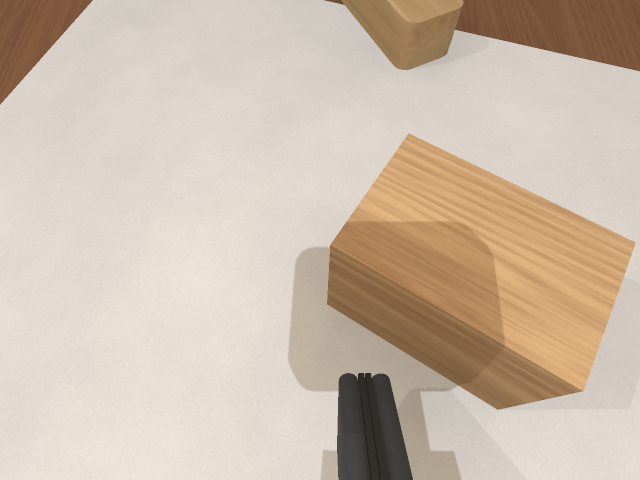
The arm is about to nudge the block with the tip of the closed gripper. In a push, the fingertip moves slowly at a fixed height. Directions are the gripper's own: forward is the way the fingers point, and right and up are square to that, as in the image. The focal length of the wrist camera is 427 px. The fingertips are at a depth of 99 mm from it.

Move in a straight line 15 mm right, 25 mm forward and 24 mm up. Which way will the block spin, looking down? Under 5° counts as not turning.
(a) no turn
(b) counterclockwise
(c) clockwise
c

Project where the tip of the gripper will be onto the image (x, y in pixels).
[415, 273]

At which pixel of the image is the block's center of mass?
[455, 278]

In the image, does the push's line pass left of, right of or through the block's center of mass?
Left of it
